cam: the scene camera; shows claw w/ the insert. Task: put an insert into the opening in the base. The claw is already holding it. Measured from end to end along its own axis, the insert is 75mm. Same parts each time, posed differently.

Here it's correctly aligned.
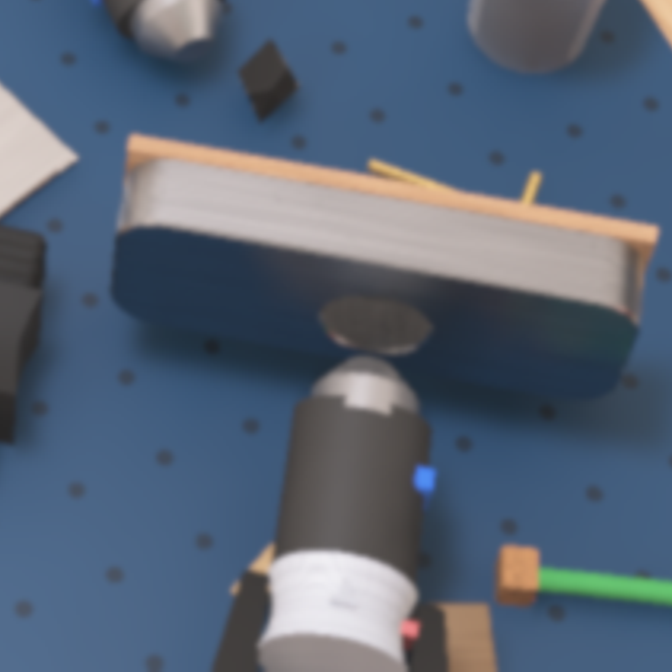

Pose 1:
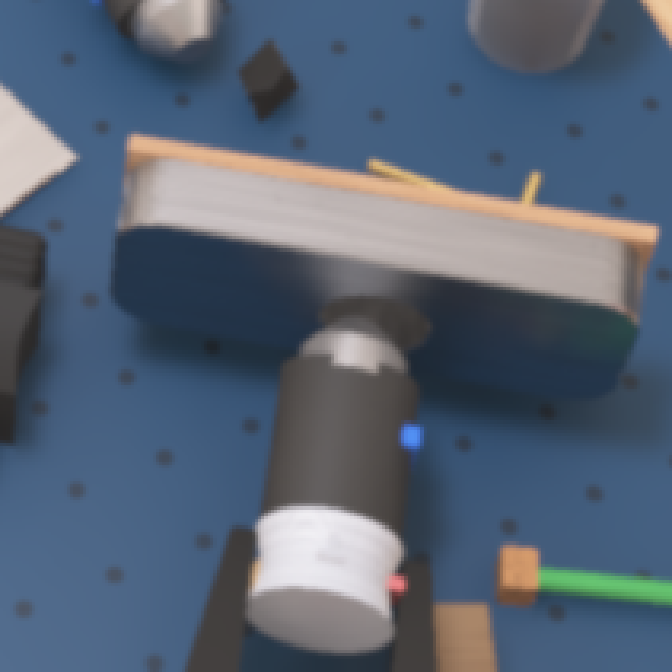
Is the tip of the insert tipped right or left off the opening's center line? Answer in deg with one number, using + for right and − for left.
0

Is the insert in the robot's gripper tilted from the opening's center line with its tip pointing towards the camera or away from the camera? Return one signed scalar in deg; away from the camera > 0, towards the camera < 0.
0

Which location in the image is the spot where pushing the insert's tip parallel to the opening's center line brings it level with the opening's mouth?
(358, 319)

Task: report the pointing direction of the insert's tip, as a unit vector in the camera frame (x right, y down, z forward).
[0.20, -0.77, 0.60]

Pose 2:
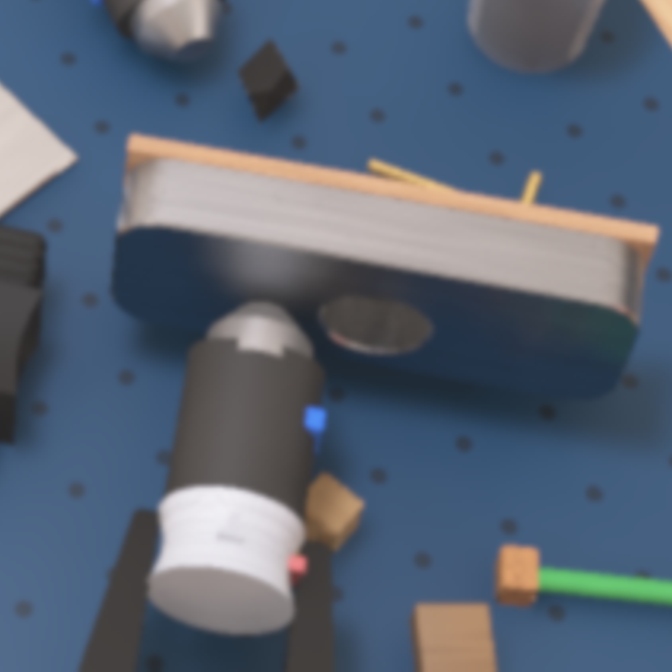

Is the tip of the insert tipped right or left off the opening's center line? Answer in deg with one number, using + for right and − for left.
0

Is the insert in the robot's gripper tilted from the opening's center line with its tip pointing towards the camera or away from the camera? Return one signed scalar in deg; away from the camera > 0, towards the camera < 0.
1

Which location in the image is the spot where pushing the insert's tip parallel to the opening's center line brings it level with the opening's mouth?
(265, 306)

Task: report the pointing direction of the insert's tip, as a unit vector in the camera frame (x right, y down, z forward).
[0.20, -0.76, 0.61]

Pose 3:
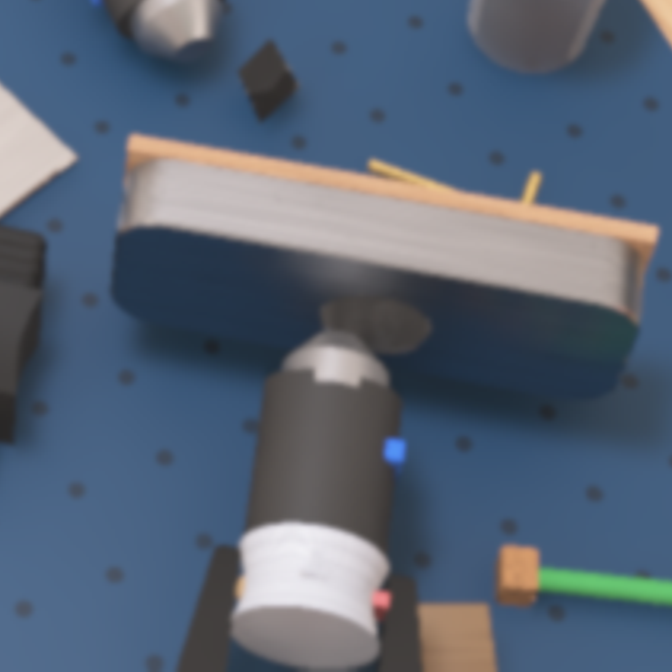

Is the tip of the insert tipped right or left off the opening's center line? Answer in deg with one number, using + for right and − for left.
-1

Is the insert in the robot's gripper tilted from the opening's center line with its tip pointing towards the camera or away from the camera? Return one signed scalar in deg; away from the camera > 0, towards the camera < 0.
0

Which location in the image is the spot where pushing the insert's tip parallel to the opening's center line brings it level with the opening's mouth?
(342, 316)

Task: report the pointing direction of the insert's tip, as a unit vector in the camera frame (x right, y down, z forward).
[0.19, -0.78, 0.60]

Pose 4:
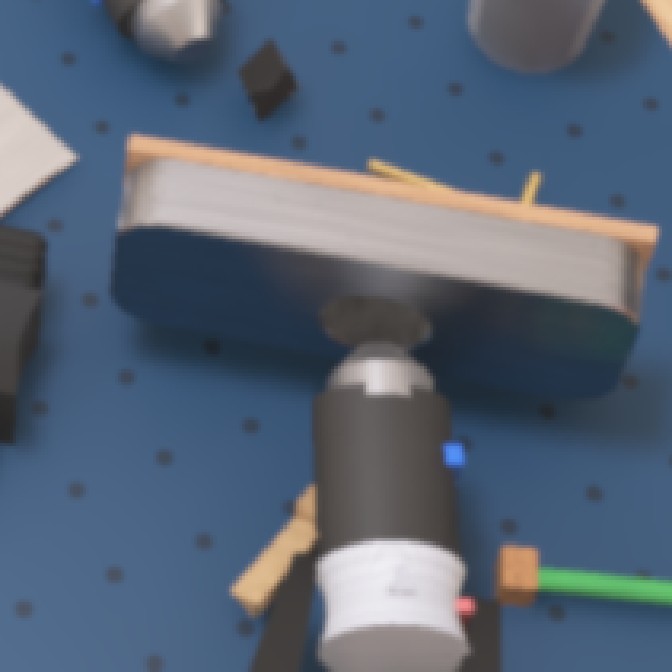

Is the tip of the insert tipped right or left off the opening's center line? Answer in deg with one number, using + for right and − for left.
-9

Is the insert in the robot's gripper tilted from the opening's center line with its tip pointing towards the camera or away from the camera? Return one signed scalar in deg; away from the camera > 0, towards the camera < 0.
-1

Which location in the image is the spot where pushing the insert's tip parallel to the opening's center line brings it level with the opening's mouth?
(381, 327)

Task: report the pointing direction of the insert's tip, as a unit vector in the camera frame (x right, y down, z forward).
[0.04, -0.79, 0.61]

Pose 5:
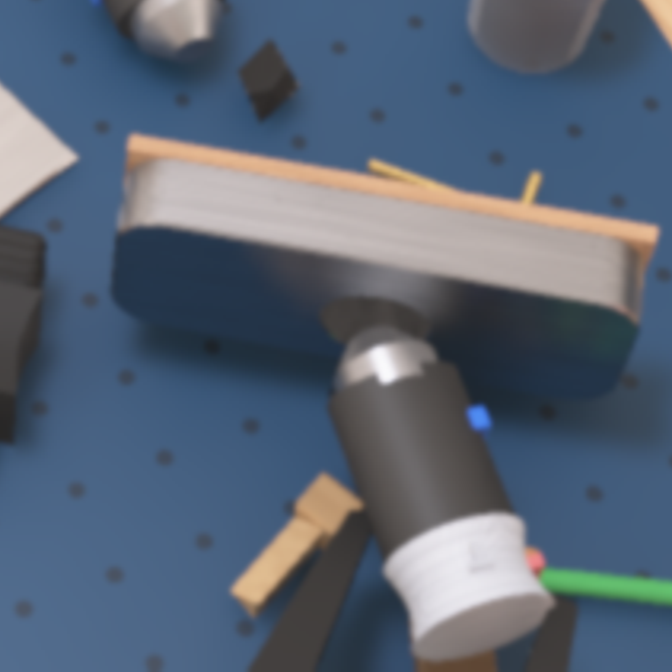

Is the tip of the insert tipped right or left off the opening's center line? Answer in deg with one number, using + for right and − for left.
-26

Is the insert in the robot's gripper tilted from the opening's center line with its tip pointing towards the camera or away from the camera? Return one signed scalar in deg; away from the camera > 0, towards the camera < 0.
-3

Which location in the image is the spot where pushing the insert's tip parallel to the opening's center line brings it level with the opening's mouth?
(372, 328)

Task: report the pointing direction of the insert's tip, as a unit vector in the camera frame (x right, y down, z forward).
[-0.26, -0.77, 0.58]

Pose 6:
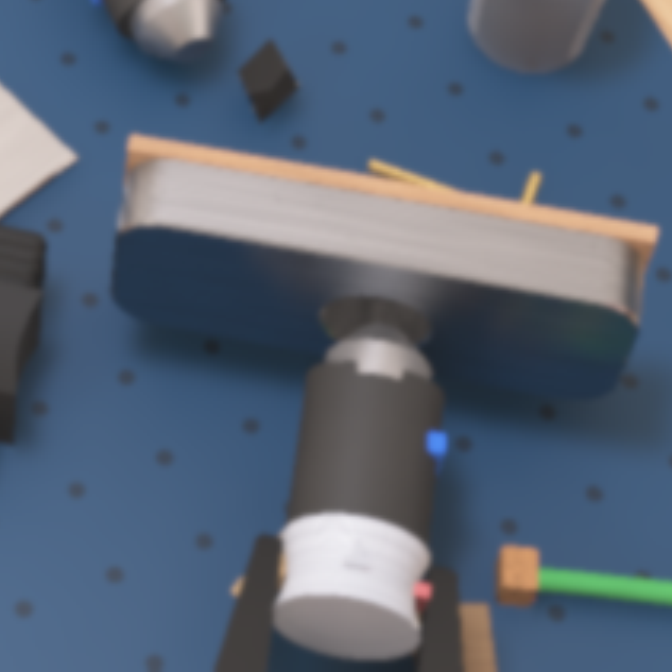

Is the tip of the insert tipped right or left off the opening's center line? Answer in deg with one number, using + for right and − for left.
0

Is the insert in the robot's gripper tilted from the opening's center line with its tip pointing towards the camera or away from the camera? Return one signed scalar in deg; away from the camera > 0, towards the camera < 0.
0

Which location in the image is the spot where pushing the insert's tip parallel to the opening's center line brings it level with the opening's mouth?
(382, 327)

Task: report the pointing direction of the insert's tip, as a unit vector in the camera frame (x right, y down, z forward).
[0.20, -0.77, 0.60]

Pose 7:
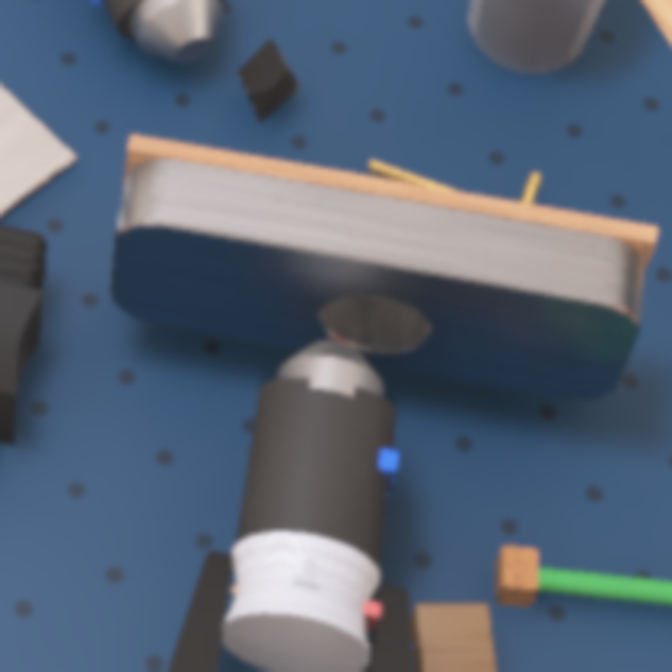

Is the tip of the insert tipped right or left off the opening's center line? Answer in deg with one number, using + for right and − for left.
0

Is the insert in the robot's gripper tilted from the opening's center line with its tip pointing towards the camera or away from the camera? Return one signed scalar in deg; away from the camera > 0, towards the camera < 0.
0

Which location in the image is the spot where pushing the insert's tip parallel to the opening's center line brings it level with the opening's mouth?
(339, 318)

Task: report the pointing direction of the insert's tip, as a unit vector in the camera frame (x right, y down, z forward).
[0.20, -0.77, 0.60]
